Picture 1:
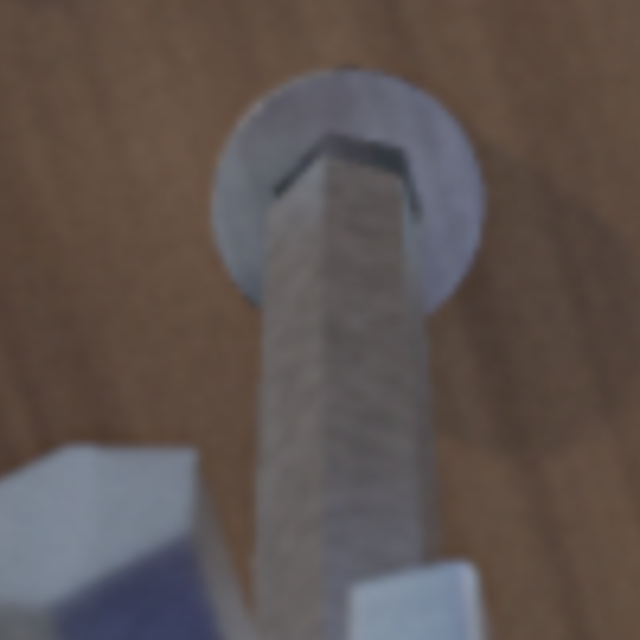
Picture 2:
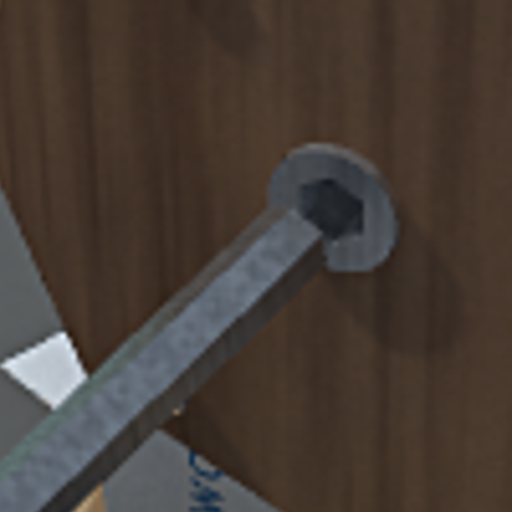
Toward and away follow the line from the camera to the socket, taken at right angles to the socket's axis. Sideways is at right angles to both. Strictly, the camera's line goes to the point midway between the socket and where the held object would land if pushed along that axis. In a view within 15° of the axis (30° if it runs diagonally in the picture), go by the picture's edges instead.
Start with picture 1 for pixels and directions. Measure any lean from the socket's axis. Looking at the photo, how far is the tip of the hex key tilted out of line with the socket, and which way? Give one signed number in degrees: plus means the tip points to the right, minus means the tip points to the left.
10°

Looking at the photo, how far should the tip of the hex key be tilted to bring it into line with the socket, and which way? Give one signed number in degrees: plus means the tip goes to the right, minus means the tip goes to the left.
-10°

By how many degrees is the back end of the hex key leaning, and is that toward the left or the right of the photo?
10°, toward the left.

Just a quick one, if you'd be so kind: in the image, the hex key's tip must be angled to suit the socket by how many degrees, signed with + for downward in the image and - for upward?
+16°

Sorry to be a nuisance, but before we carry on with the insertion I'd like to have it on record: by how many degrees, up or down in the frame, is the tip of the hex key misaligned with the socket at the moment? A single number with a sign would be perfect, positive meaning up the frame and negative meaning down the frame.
+16°

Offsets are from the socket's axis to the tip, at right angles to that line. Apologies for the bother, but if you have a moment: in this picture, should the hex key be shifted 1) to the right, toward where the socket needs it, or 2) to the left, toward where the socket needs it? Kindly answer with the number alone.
1

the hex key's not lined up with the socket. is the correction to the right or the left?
to the right
